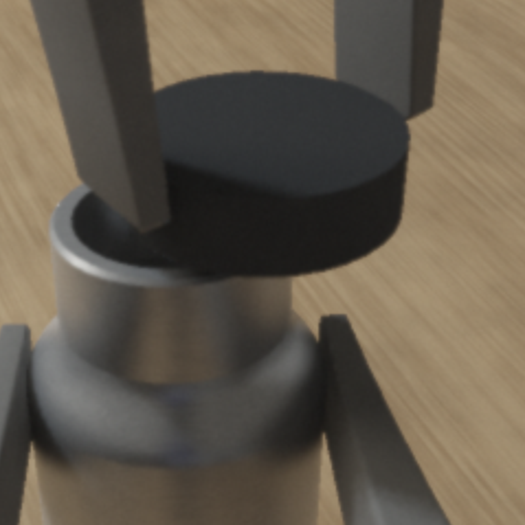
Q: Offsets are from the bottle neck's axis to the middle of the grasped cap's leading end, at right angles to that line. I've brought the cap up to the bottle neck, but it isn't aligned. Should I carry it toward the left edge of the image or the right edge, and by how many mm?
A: The left edge, 12.6 mm
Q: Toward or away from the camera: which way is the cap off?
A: Toward the camera
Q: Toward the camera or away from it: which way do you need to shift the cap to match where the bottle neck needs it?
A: Away
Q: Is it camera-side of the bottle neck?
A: Yes.
